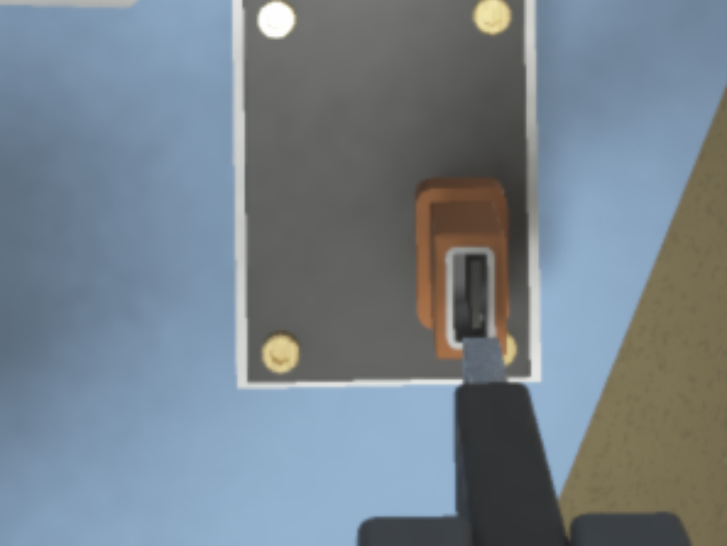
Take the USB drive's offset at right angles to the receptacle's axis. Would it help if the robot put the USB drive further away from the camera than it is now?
No
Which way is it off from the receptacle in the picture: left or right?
Left
